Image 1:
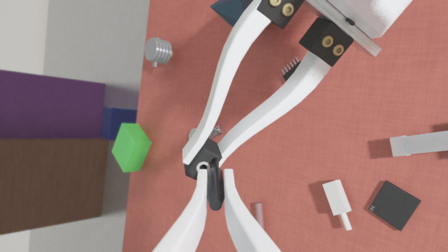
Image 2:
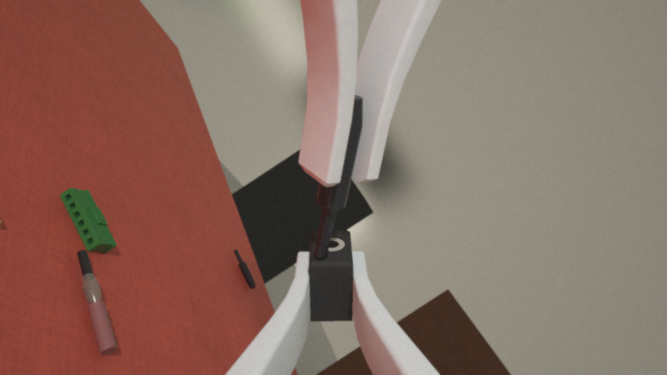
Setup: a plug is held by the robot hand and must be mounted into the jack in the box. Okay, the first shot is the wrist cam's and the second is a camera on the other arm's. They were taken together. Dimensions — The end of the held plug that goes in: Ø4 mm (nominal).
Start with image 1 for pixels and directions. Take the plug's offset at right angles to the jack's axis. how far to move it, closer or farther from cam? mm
farther, 3 mm

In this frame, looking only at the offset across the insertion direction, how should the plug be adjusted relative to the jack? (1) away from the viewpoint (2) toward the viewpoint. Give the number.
1

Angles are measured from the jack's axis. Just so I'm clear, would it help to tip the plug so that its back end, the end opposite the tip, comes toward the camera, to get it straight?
No

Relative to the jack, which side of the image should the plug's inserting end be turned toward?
Left

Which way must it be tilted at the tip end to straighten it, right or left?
left
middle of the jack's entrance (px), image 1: [203, 167]
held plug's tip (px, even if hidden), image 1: [215, 160]
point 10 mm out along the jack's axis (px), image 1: [205, 176]
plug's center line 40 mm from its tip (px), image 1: [215, 195]
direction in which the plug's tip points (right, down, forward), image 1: [-0.03, -0.29, 0.96]
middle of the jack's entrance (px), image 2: [331, 244]
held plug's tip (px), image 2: [320, 256]
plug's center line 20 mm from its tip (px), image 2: [332, 196]
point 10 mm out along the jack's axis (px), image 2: [331, 215]
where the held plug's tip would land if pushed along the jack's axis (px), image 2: [320, 257]
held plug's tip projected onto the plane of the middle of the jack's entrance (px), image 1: [215, 160]

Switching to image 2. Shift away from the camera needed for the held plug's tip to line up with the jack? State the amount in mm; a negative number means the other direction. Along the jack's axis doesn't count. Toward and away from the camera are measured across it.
8

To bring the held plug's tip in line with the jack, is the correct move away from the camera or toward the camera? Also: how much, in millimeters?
away, 8 mm

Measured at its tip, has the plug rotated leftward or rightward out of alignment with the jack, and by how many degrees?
Leftward, 11°
